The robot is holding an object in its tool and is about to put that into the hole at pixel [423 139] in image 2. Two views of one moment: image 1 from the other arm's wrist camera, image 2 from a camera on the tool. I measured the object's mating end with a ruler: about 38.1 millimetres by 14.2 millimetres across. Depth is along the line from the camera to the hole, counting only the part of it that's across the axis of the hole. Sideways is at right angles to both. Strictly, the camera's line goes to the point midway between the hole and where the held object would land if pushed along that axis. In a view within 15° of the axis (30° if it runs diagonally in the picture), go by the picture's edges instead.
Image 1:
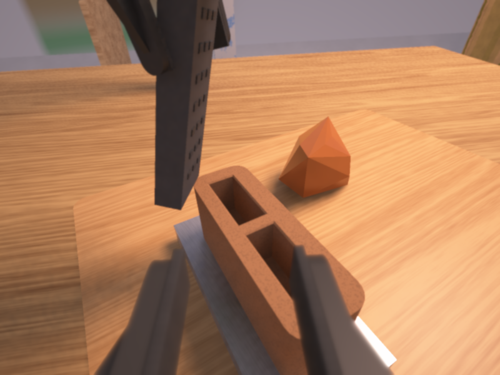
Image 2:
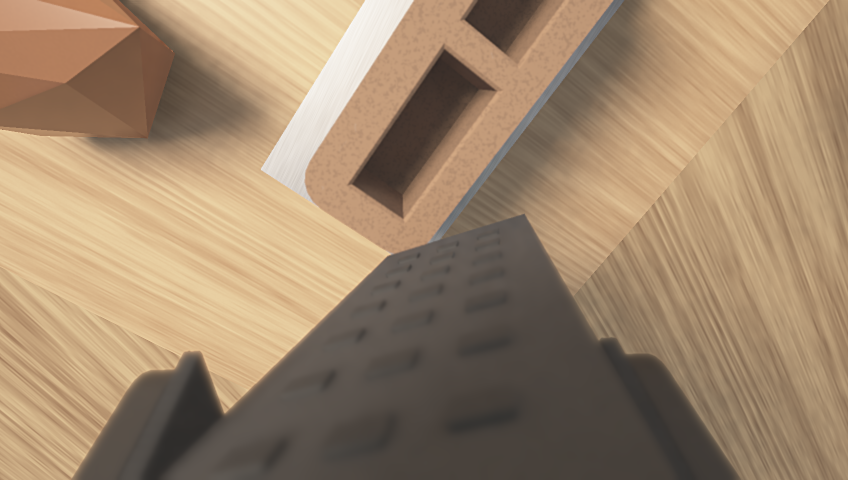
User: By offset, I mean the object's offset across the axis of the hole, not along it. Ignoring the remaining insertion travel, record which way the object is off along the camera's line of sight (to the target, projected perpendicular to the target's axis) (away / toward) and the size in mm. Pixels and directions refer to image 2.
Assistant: Away, 33 mm

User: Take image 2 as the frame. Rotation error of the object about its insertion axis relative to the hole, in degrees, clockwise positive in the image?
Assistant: +34.9

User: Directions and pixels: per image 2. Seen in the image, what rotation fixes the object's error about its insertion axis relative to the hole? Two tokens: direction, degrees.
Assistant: anticlockwise 34.9

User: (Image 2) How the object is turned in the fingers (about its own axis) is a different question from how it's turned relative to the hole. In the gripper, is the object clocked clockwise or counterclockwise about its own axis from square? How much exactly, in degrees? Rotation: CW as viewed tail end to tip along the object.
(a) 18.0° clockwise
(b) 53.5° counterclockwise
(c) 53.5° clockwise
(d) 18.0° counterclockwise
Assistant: d

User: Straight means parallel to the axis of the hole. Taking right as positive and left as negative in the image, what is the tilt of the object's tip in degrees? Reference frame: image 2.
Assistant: 7.5°

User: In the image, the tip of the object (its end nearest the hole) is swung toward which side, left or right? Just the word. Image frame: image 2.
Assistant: right

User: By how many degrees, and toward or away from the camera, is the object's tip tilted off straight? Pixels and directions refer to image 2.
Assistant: 12.1 degrees, away from the camera.

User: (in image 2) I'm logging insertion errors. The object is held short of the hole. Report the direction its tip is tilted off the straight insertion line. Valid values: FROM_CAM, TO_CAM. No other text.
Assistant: FROM_CAM
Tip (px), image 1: (179, 188)
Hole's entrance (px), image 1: (235, 197)
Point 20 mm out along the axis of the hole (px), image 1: (232, 169)
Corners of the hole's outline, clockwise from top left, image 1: (208, 183), (232, 175), (265, 213), (238, 224)
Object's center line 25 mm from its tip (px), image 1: (181, 150)
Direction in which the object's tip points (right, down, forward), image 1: [-0.20, 0.83, 0.52]
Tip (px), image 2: (462, 260)
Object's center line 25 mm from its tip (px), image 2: (455, 286)
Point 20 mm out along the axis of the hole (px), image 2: (427, 150)
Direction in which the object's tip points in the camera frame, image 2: [0.14, -0.18, 0.97]
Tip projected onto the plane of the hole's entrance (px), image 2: (460, 254)
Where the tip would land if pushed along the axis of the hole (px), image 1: (180, 194)

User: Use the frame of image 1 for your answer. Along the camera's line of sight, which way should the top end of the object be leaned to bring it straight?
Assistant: Toward the camera

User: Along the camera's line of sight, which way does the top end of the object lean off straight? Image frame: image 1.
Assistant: Away from the camera
